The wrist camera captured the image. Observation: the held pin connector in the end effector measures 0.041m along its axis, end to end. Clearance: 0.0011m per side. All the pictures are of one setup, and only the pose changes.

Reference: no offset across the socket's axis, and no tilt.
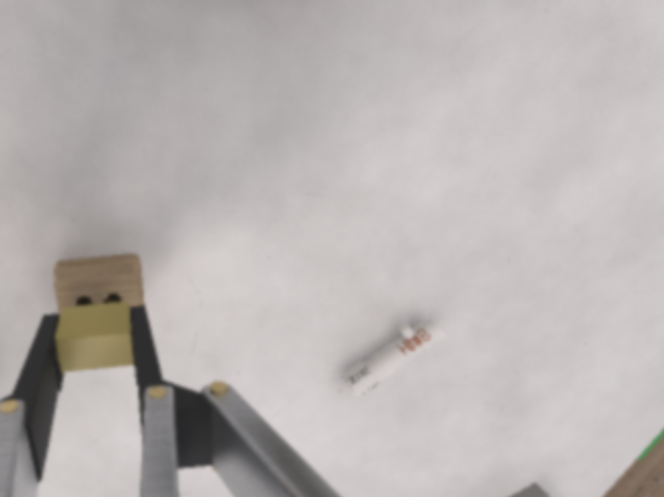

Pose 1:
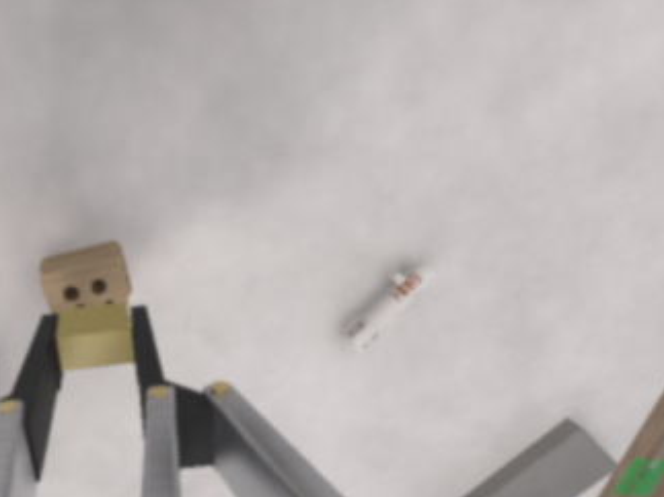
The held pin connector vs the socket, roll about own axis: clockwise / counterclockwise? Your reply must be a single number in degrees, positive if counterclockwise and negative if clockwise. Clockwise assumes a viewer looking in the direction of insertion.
-9

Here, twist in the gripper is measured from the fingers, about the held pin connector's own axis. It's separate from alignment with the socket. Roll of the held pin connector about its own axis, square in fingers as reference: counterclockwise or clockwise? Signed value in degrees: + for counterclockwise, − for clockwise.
0

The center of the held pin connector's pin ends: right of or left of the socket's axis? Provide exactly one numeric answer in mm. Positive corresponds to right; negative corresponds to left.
5.1

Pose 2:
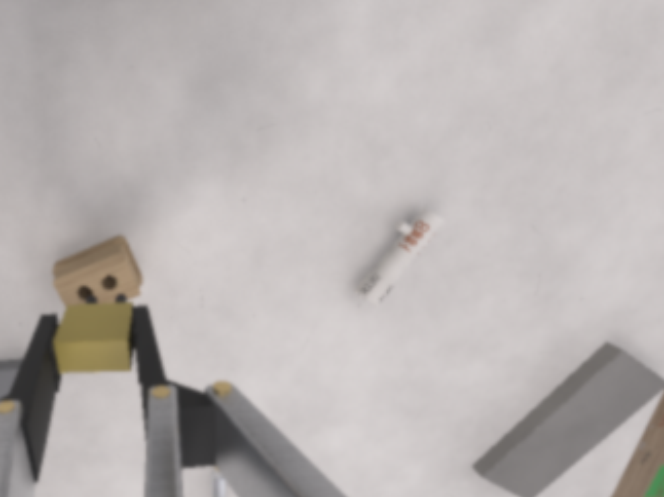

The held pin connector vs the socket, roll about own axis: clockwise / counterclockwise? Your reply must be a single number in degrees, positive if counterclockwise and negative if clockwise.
-18

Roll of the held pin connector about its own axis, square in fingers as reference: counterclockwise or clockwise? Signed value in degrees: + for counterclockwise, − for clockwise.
0

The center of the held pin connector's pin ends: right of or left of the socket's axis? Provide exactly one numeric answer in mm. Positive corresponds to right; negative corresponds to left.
4.4

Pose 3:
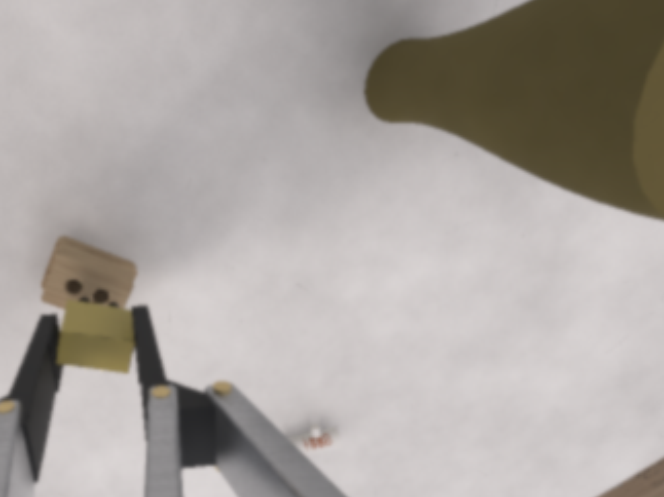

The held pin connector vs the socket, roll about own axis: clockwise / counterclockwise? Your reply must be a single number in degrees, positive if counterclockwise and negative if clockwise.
12

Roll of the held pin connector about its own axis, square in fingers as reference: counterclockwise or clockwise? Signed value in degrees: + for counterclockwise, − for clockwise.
-16

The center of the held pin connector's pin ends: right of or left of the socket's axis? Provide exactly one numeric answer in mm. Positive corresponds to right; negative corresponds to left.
5.2
